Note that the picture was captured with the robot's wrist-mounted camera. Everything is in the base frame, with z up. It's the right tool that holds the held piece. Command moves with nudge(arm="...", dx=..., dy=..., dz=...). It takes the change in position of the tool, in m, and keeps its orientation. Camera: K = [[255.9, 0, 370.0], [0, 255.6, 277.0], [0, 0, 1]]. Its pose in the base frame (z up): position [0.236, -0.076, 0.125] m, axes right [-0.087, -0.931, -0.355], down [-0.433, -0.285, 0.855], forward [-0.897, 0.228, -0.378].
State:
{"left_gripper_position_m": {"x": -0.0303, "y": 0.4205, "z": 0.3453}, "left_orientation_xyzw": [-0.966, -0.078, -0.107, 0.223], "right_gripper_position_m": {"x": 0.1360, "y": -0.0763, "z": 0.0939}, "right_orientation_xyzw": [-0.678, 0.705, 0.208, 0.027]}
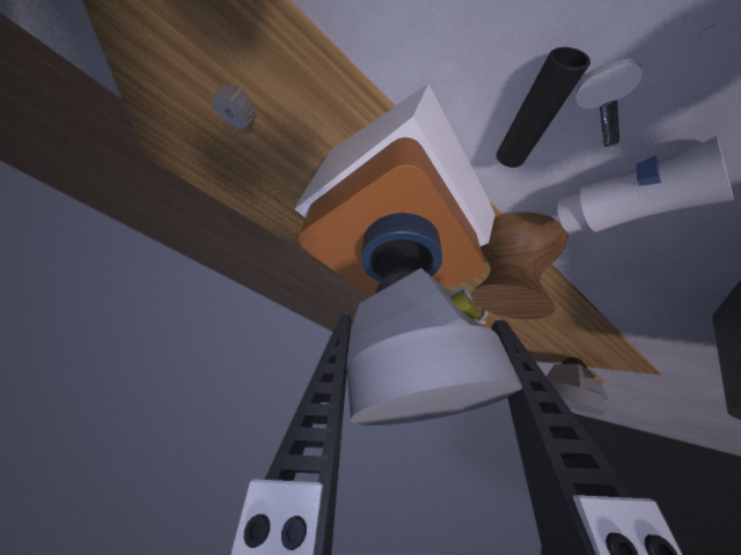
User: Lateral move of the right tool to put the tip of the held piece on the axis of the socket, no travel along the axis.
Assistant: nudge(arm="right", dx=0.0031, dy=-0.0002, dz=-0.0008)

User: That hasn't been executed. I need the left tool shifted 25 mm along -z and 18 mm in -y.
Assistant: nudge(arm="left", dx=0.0000, dy=-0.0180, dz=-0.0250)
